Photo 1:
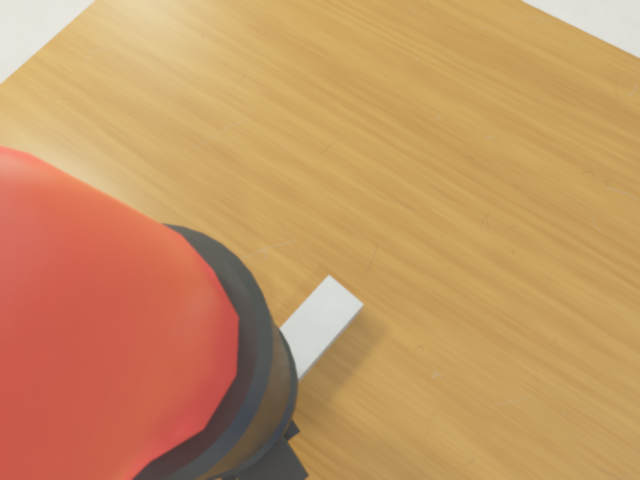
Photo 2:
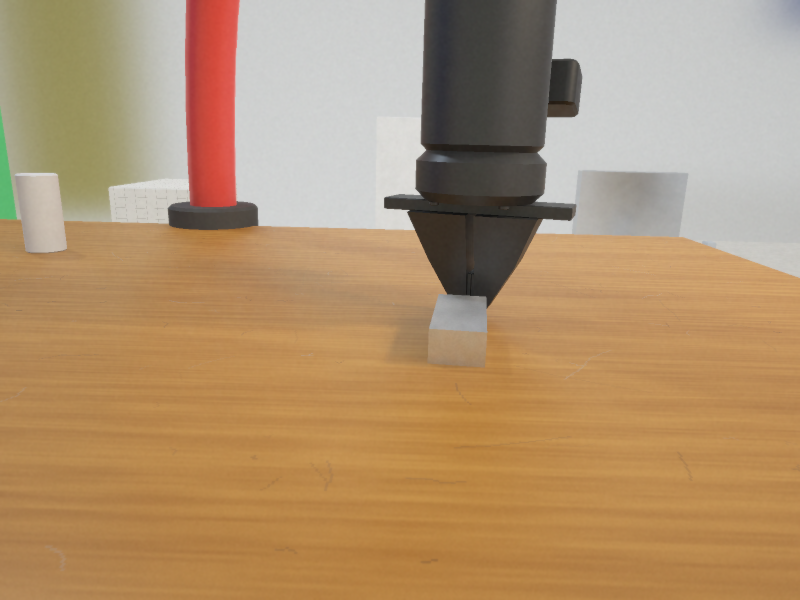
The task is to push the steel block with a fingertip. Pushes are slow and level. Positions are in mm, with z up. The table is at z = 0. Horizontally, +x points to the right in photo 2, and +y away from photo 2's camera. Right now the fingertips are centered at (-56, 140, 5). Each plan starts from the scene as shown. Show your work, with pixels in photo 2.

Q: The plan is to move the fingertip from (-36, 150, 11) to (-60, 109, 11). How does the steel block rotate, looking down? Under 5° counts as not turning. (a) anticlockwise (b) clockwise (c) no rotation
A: Center of mass: (459, 327)
Path: (506, 291) to (472, 311)
Looking along the push, its line passes 1 mm right of the center of mass.
That leaves almost no lever to turn it.
Answer: c

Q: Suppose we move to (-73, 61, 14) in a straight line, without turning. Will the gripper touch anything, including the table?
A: Path of the gripper's tip: (472, 306) to (453, 338)
Height above the table: 5 mm to 14 mm
After 10 mm, a finger hits the steel block at (485, 297).
Answer: Yes.
